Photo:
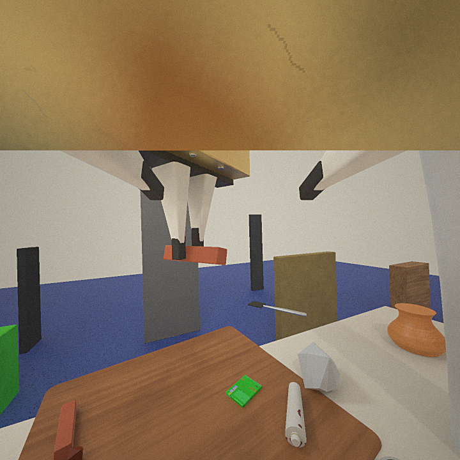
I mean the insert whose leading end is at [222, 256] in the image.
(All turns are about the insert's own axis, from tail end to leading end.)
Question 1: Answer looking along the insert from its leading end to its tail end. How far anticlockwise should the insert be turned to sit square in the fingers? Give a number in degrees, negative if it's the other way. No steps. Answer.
+12
